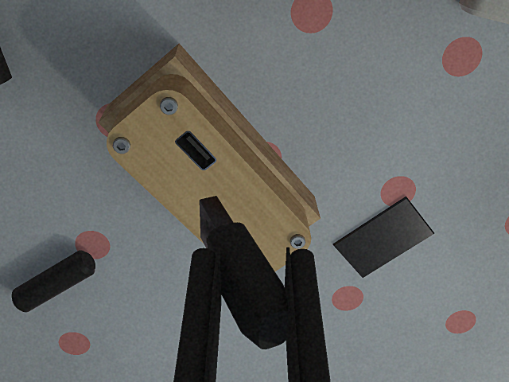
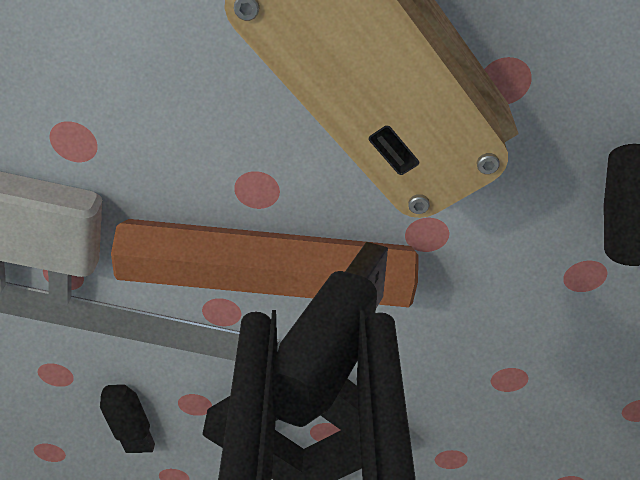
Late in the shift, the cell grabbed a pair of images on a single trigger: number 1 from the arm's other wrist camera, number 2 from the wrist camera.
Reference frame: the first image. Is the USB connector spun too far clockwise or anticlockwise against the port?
clockwise
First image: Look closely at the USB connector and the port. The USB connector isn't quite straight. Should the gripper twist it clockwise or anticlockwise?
anticlockwise
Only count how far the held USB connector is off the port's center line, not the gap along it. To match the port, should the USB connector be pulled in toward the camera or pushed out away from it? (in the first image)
Pushed out
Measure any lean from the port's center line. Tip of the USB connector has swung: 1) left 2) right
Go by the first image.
1
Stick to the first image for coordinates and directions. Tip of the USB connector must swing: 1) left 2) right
2
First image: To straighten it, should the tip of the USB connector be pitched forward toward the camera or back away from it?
The tip should be pitched back away from the camera.
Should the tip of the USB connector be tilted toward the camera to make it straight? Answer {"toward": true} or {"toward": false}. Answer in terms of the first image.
{"toward": false}
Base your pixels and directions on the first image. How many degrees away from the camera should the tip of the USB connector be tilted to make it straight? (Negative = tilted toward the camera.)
4°
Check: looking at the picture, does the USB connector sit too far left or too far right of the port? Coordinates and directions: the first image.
Too far right
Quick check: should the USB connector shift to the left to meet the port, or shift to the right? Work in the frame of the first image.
It should shift to the left.
